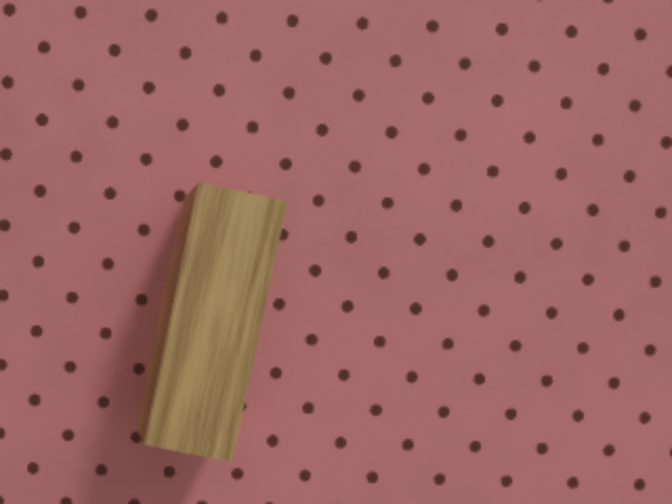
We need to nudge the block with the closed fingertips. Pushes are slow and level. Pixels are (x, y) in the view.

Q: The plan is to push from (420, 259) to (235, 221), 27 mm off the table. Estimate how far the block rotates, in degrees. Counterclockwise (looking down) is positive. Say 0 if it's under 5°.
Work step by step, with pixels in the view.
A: In the view, it goes mostly left.
The center of mass is at (206, 323). Projected to the push's height, it's at (212, 323).
The push's line passes above the center of mass.
Pushing left, above the center of mass, turns it counterclockwise.
Answer: 24
